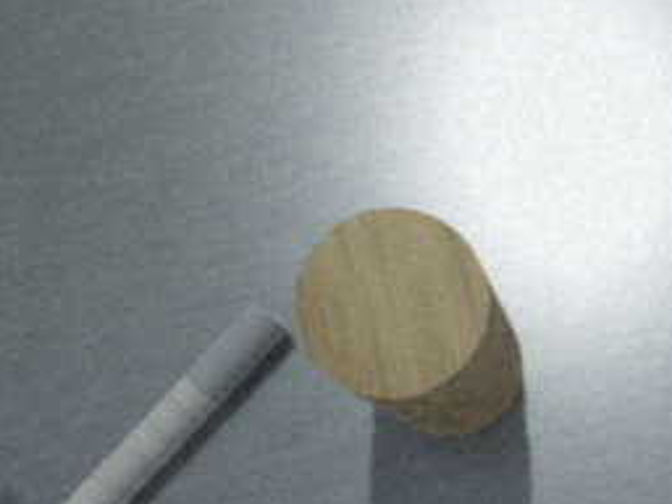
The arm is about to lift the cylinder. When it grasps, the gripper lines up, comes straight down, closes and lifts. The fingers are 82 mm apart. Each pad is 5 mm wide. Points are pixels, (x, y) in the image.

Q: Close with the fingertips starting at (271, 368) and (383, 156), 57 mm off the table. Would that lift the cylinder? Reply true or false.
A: false
